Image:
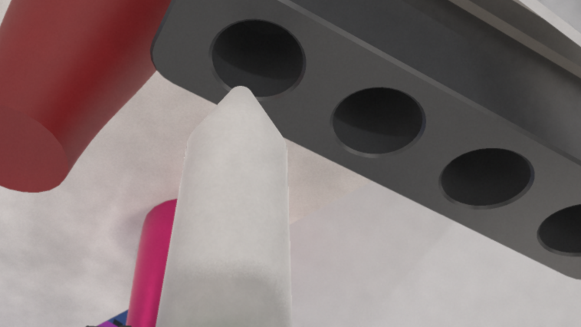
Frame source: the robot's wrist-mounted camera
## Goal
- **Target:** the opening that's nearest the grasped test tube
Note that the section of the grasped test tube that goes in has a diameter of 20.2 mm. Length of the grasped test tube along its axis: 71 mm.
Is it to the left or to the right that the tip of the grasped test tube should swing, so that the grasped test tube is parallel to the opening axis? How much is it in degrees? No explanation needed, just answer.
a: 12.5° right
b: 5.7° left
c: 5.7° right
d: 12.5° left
c
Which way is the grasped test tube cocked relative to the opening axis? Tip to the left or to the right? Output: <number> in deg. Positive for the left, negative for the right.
5.7
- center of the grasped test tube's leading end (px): (240, 94)
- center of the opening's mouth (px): (256, 62)
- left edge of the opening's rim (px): (211, 52)
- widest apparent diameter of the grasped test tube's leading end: 22 px
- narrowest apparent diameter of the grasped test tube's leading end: 17 px
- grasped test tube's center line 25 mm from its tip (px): (234, 177)
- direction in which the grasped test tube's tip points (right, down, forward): [0.05, -0.67, 0.74]
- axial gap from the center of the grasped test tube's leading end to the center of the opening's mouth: 14 mm
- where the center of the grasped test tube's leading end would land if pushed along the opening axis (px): (248, 60)
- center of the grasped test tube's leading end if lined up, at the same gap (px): (249, 96)
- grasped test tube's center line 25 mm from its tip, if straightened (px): (222, 175)
